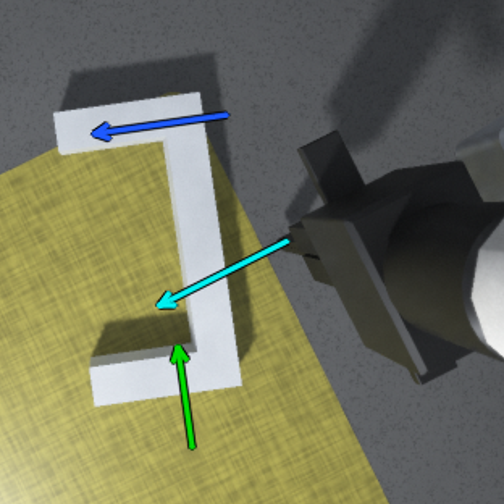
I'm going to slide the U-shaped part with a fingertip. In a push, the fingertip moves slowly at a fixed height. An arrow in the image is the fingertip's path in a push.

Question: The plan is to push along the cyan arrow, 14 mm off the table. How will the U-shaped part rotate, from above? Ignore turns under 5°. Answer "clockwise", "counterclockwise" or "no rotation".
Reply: clockwise
